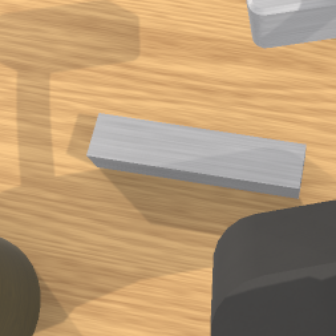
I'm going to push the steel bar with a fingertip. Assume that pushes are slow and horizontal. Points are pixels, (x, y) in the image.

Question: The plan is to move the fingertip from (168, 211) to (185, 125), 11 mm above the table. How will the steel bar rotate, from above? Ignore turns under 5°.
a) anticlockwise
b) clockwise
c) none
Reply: b
